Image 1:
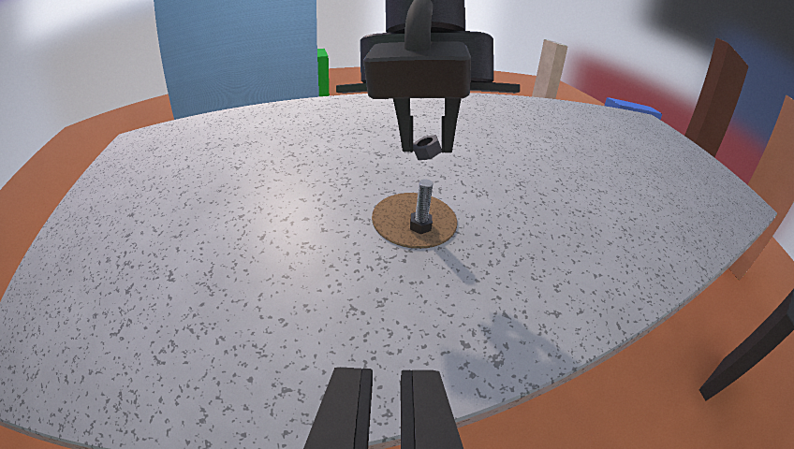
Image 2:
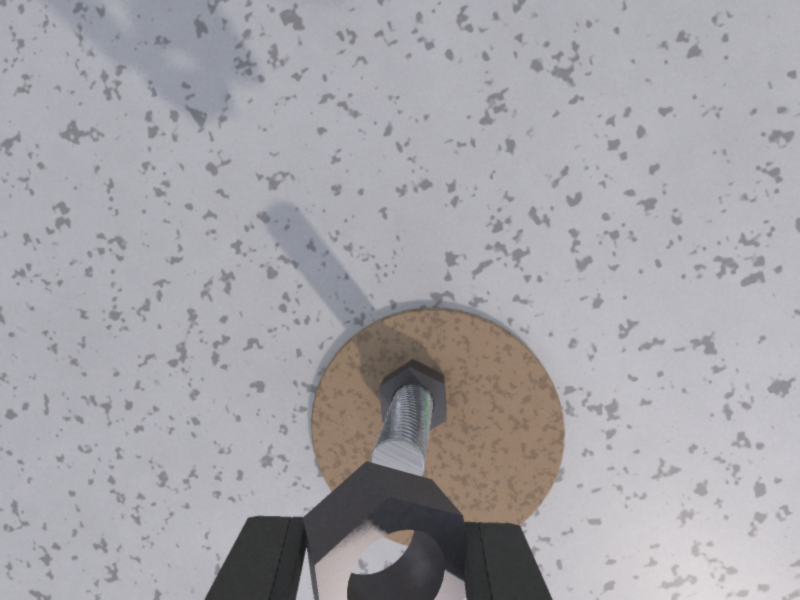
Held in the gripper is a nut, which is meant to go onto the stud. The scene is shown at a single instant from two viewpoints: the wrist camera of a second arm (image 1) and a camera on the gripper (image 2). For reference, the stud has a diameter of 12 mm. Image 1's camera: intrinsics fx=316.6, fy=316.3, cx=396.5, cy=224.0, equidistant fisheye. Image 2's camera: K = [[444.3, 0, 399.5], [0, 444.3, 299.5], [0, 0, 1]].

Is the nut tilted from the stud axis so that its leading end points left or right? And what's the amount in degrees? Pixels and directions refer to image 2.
26 degrees left

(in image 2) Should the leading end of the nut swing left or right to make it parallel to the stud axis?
right

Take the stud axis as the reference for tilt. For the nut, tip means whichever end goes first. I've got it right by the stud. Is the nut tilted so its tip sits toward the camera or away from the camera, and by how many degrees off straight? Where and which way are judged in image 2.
Tip away from the camera, 8°

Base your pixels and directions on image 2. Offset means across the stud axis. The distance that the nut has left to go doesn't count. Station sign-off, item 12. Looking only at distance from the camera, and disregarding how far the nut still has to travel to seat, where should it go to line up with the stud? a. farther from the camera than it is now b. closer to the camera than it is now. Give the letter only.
a
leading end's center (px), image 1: [429, 153]
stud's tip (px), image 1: [426, 182]
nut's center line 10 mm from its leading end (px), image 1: [424, 142]
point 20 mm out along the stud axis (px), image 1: [428, 161]
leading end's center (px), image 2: [373, 531]
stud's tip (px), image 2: [396, 465]
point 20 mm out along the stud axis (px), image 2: [382, 522]
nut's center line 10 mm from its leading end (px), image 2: [397, 579]
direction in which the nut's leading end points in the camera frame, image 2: [-0.34, -0.10, 0.93]
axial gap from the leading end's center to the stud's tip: 30.0 mm
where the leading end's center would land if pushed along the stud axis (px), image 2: [398, 441]
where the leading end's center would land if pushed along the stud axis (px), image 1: [425, 185]
